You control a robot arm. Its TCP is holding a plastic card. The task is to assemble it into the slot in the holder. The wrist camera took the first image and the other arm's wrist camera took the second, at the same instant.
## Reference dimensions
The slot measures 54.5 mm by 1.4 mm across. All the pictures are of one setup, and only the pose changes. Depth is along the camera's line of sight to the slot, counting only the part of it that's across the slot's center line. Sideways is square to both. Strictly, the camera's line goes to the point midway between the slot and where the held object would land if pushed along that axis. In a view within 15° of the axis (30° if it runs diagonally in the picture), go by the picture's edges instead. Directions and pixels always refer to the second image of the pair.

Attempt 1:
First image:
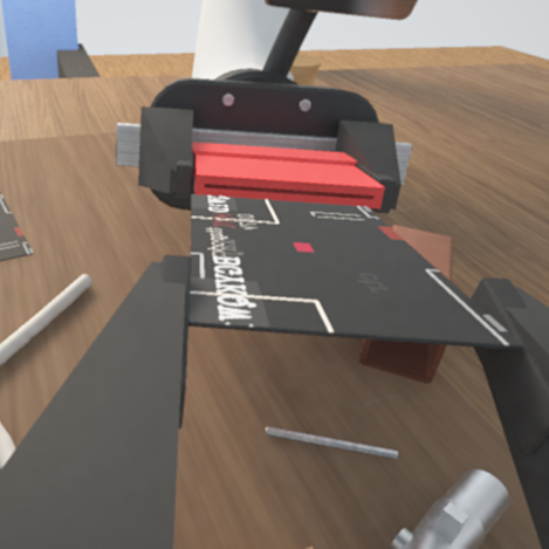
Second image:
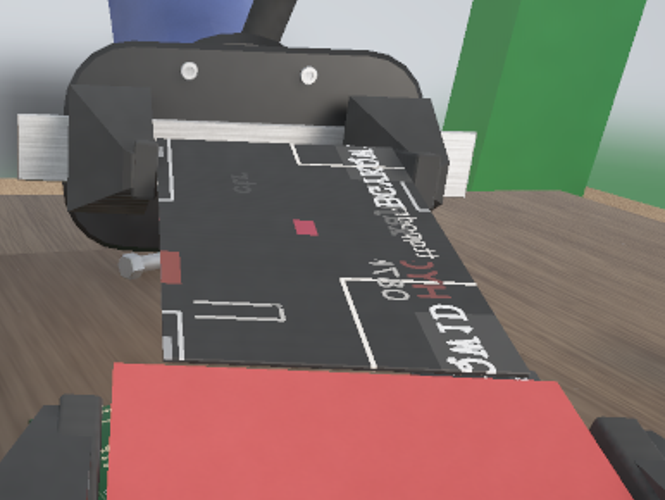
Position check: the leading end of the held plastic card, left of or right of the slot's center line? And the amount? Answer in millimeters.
3.2 mm right
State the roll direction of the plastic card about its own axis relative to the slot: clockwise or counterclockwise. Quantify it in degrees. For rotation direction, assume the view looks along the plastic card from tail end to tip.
0°
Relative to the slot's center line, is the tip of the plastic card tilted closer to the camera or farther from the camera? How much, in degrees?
0°
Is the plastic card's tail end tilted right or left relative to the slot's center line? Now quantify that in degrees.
0°

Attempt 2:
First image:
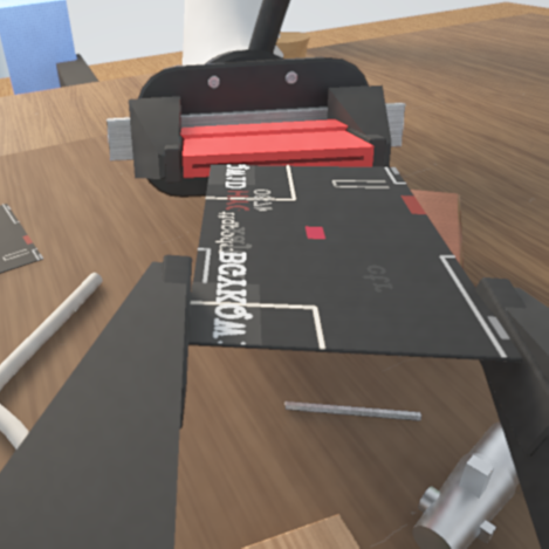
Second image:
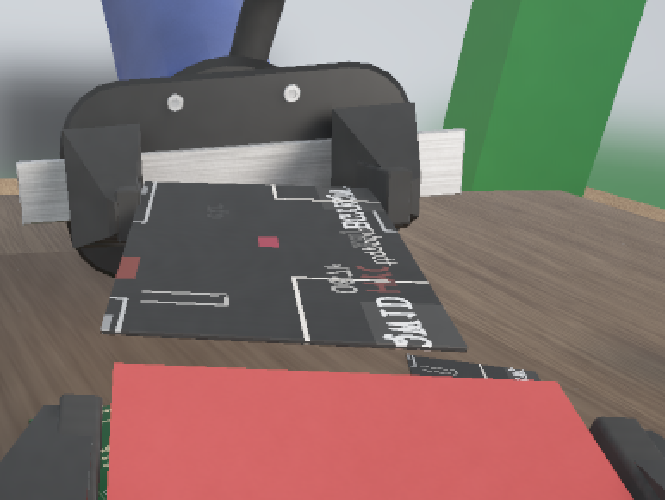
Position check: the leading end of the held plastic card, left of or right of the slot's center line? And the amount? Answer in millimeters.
5.0 mm left
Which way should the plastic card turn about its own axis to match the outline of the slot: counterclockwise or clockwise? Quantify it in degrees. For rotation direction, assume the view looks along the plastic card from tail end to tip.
2° counterclockwise
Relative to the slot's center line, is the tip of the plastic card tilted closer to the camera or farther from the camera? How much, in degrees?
10° closer
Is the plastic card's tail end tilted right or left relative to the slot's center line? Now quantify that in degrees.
1° right

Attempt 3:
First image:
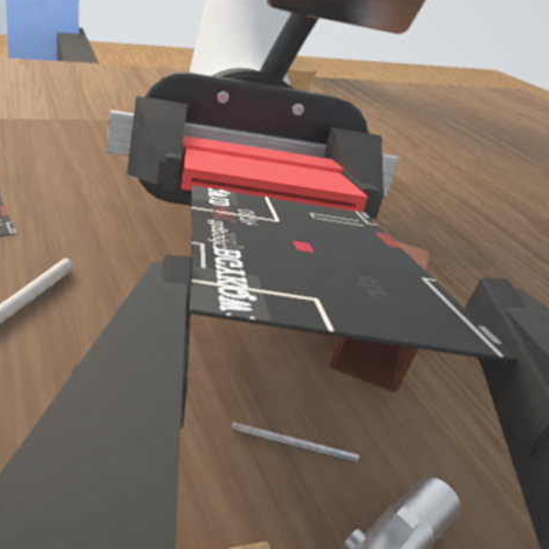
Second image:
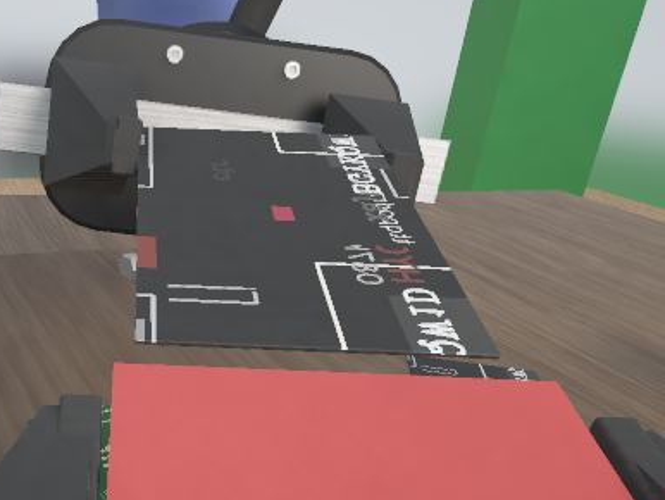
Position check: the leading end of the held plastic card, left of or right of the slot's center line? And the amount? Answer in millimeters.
0.0 mm
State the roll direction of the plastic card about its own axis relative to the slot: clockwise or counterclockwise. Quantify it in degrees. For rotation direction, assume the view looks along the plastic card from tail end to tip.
0°
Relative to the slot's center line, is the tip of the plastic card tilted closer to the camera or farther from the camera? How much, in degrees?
0°
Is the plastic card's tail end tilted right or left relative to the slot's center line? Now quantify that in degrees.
0°
